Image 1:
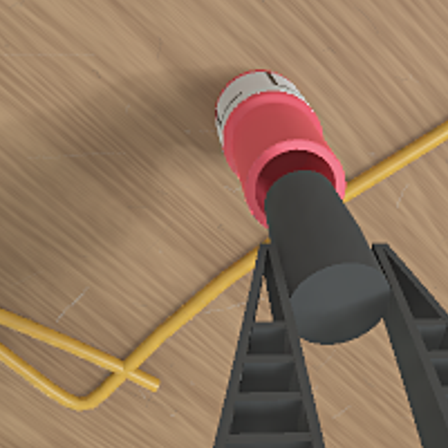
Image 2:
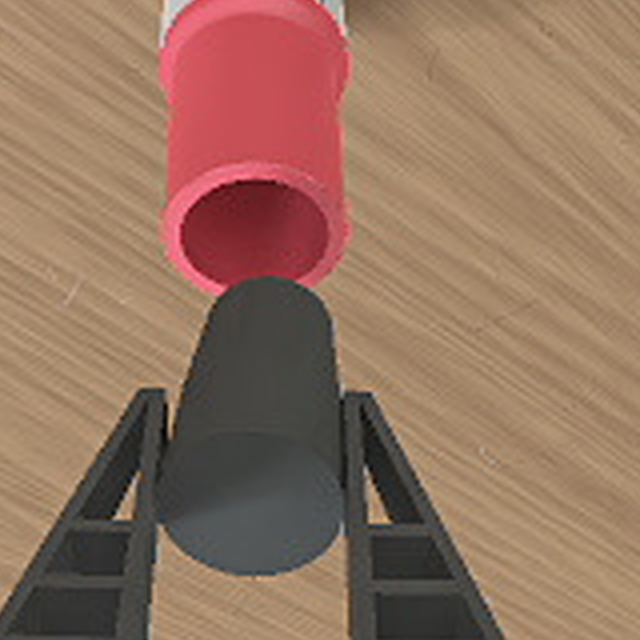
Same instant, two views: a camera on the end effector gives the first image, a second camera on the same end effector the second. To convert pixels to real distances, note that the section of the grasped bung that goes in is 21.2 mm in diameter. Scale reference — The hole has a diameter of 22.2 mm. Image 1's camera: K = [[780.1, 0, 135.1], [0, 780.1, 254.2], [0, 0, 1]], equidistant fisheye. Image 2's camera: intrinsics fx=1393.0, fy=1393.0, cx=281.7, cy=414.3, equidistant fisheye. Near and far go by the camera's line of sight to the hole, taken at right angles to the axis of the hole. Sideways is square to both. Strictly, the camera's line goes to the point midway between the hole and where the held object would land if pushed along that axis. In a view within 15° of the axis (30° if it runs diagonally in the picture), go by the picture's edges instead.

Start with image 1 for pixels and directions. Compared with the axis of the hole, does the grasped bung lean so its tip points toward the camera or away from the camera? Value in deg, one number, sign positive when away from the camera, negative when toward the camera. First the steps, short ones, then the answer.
Tip at (299, 201)
30 mm back along its center line: (329, 279)
If it were straight, that would be at (323, 252)
The difference has a component of 28.4 px away from the camera
At about 4.14 px/mm, that's 28.4 / 4.14 = 6.9 mm
Its back end leans asin(6.9 / 30) = 13° that way, so its tip points toward the camera
Answer: -13
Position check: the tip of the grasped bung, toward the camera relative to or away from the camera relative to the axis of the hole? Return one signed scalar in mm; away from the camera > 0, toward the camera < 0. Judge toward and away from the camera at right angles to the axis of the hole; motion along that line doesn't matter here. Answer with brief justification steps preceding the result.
Image 1: tip at (299, 201), hole at (296, 189)
Image 2: tip at (269, 331), hole at (254, 236)
Let g be the gap along the axis, d the offset away from image 1's camera, and s the offset to the right in image 1
s ≈ -0.4 mm
In image 1 it looks 3.1 mm out along the axis: 0.38 g + 0.92 d = 3.1
In image 2 it looks 13.3 mm out along the axis: 0.66 g - 0.66 d + 0.35 s = 13.3
Solving: g = 16.8 mm, d = -3.6 mm
Answer: -3.6
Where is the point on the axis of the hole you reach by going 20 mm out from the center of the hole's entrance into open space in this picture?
(309, 217)
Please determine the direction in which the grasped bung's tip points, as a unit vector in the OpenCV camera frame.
[-0.05, -0.61, 0.79]
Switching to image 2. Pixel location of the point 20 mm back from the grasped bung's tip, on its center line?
(260, 414)
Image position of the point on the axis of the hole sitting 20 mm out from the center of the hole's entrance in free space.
(255, 333)
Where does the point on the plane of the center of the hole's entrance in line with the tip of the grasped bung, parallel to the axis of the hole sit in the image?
(268, 251)
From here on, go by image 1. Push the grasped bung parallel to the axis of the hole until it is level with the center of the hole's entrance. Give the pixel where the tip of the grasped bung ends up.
(289, 178)
